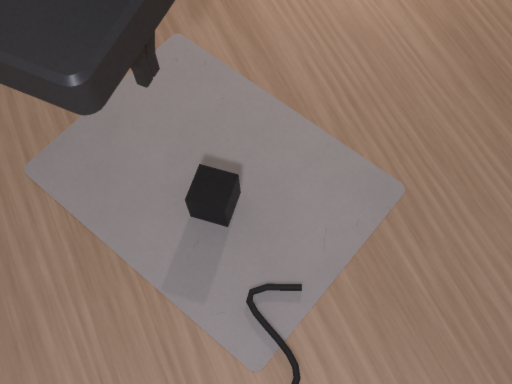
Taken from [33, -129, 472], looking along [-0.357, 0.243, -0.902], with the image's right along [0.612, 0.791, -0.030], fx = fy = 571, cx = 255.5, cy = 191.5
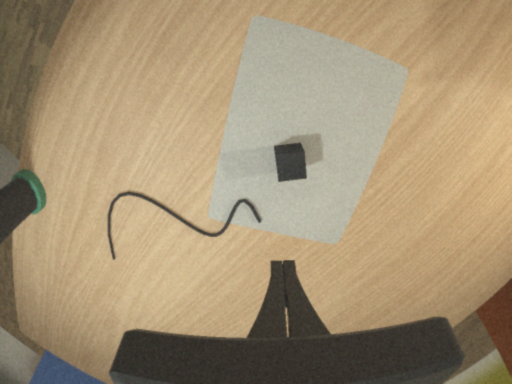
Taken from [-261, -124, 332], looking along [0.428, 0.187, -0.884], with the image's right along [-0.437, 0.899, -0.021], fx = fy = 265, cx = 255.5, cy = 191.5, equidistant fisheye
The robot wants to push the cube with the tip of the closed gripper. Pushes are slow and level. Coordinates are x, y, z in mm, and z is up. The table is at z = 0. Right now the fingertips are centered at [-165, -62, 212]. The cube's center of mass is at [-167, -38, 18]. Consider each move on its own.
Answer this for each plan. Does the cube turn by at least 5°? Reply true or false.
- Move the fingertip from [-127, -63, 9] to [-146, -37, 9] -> true
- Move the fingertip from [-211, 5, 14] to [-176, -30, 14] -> false
